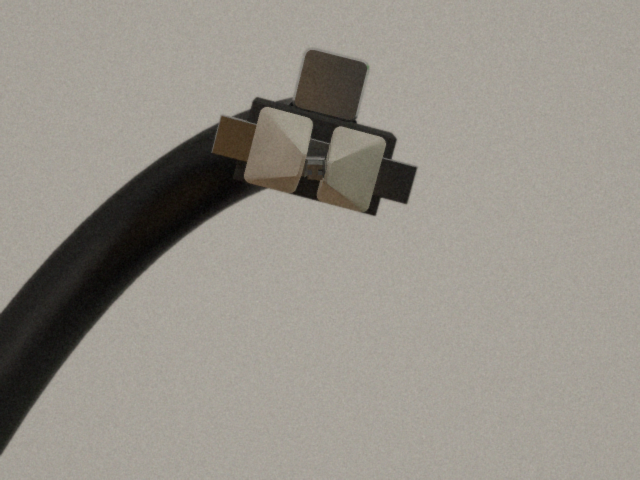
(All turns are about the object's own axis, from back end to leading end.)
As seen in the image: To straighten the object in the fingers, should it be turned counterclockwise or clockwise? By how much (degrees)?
clockwise, 13°

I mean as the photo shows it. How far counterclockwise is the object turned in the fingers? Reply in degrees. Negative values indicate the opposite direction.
13

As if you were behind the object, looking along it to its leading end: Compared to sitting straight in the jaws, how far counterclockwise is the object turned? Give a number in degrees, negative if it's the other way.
-13

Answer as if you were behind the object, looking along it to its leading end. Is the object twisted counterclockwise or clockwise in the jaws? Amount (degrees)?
clockwise, 13°
